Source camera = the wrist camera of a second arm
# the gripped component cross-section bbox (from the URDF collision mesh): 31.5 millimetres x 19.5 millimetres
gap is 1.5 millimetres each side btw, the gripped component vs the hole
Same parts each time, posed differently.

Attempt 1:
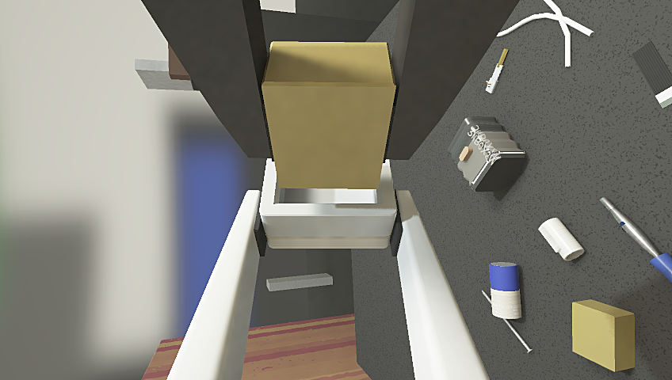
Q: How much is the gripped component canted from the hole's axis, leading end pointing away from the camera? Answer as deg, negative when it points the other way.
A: 0

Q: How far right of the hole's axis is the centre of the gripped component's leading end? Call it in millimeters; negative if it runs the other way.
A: +0.2

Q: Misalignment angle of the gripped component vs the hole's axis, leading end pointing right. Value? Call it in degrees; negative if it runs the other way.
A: 0

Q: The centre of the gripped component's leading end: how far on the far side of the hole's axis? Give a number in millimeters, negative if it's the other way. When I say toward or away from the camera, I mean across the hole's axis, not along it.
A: -4.8

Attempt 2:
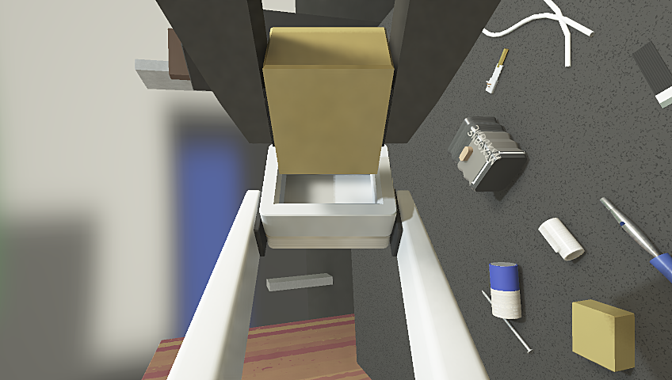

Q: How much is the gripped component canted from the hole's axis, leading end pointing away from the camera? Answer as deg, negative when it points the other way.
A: 0

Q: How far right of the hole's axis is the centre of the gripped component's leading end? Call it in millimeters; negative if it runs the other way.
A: 0.0

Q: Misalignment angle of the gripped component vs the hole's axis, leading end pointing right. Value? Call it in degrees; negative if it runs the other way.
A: 0

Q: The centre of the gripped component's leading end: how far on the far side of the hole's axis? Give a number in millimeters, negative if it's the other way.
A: 0.0

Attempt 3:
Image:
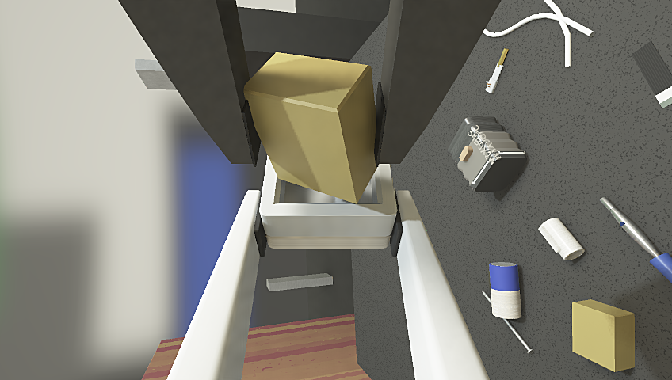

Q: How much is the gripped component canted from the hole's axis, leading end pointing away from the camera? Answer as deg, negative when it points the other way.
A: +1

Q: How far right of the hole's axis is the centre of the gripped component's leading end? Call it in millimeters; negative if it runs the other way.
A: +0.3

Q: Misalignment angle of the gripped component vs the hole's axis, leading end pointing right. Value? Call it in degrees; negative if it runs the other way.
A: +10

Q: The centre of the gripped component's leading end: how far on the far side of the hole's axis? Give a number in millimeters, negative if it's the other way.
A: -0.9

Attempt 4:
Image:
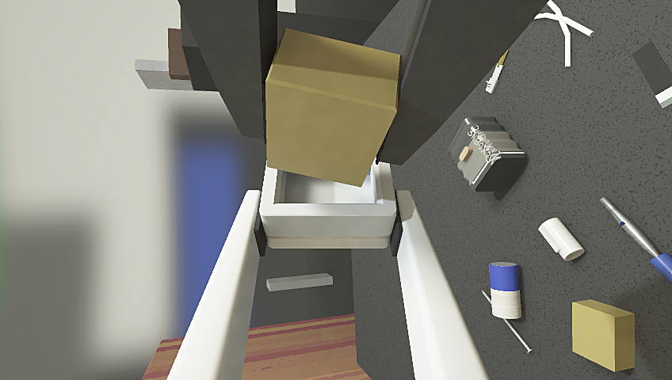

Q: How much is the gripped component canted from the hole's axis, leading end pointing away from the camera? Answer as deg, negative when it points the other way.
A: +11

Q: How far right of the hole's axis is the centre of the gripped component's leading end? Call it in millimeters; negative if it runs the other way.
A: -3.1

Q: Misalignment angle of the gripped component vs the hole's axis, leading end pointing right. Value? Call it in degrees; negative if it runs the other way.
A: -8

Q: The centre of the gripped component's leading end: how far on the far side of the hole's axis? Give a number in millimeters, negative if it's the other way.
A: +0.3

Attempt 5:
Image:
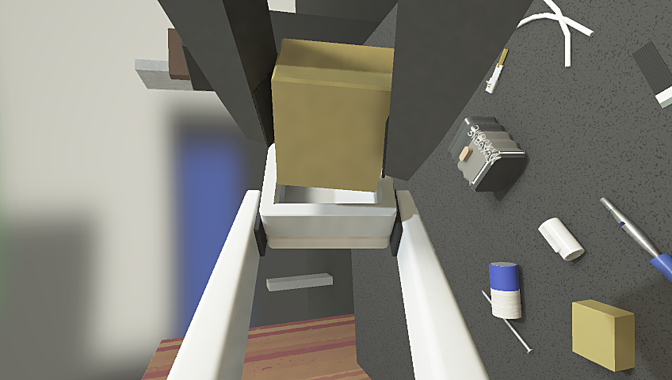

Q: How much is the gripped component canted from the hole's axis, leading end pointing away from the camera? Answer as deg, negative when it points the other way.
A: -1

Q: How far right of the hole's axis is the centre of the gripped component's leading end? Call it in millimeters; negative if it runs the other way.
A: -0.2

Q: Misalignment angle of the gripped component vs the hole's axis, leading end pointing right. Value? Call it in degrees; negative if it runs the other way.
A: -4

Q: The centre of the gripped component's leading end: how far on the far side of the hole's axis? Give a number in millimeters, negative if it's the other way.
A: -4.2

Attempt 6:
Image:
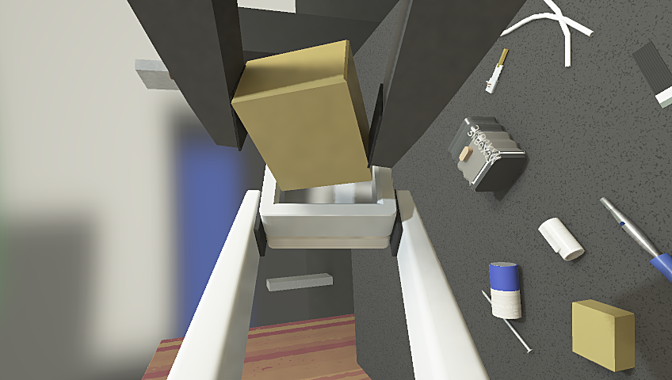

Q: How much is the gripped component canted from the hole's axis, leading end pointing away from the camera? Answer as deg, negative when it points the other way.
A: -1

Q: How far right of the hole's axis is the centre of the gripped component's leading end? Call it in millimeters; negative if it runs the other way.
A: 0.0

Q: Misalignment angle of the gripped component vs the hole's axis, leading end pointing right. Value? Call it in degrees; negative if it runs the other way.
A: +15

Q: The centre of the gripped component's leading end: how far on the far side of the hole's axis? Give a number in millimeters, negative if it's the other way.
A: -0.2

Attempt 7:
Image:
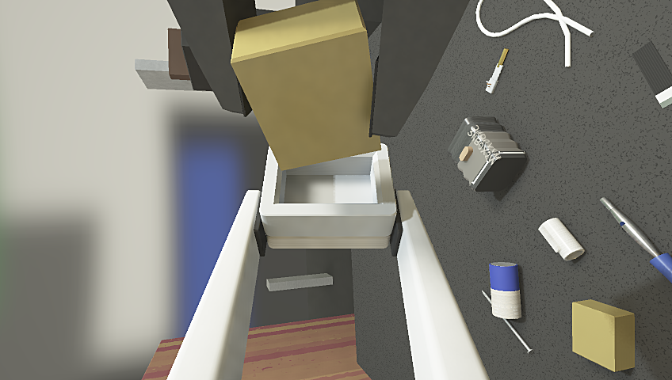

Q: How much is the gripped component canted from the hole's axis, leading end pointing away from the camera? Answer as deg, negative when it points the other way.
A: +1

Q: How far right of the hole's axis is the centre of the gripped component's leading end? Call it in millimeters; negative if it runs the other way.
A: 0.0

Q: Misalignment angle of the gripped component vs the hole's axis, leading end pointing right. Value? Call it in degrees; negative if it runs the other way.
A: +12

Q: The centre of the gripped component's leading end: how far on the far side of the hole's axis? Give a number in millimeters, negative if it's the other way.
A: -0.5

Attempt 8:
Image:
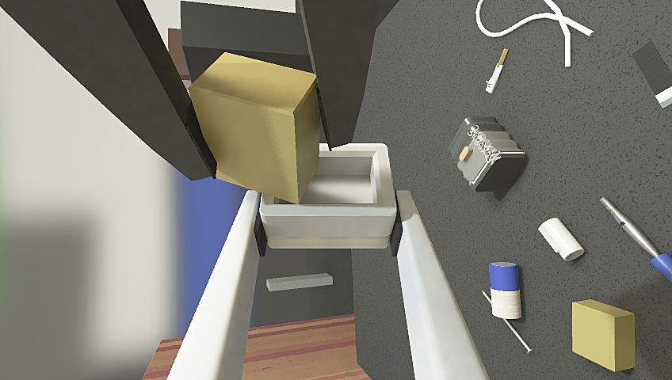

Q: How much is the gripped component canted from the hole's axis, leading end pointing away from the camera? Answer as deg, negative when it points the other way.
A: 0

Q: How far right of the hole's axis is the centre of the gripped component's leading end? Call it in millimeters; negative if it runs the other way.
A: -21.4

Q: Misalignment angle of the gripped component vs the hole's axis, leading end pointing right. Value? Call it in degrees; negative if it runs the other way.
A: -2

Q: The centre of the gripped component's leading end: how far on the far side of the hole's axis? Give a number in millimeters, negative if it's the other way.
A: +3.5
